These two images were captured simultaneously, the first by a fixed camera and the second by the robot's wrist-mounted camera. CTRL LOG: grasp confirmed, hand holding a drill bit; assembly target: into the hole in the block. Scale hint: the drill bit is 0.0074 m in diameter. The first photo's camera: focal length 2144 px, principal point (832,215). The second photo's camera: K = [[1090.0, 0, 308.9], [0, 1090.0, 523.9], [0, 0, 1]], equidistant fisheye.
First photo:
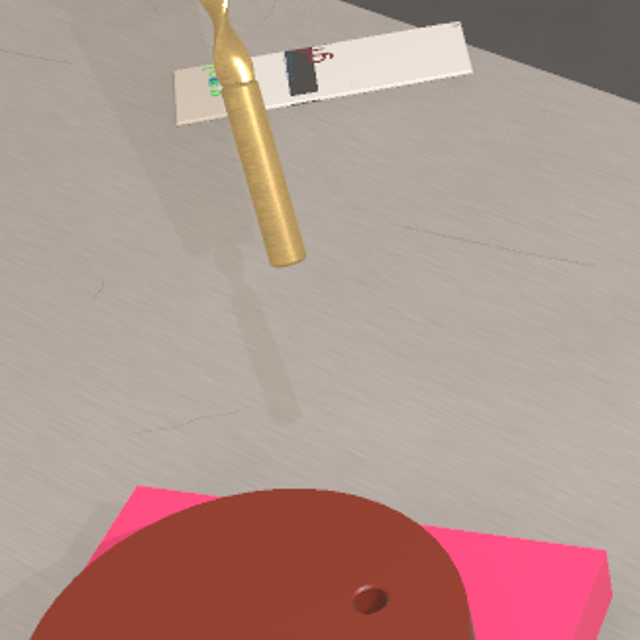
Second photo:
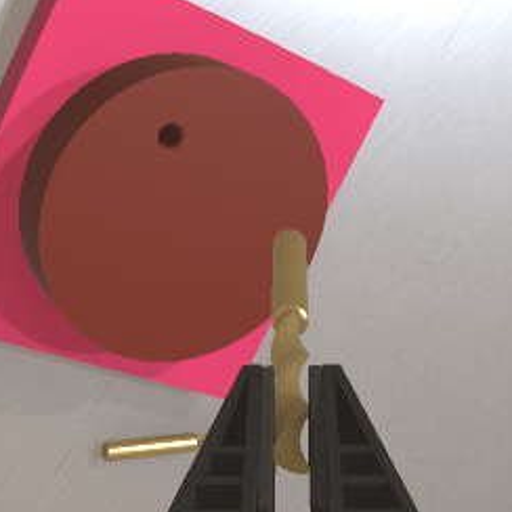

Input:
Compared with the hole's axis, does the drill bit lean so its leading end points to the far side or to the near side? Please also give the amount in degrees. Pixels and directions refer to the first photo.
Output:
28 degrees to the near side
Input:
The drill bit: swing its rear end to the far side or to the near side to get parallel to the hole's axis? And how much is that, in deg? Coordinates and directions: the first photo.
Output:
28 degrees to the near side
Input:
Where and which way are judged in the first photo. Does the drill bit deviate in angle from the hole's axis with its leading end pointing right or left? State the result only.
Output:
right
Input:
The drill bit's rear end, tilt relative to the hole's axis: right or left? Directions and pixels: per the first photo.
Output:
left
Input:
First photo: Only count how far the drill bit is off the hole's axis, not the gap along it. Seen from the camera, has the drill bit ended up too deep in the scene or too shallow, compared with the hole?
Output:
Too deep
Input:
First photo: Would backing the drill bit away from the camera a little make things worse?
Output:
Yes
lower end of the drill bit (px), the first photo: (289,263)
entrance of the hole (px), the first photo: (369,599)
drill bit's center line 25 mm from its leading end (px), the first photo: (255,143)
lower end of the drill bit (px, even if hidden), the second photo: (289,242)
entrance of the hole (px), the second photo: (170,136)
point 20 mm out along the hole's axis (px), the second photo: (197,154)
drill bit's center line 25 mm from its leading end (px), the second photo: (289,293)
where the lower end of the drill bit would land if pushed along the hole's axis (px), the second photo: (143,140)
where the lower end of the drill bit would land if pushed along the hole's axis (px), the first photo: (365,571)
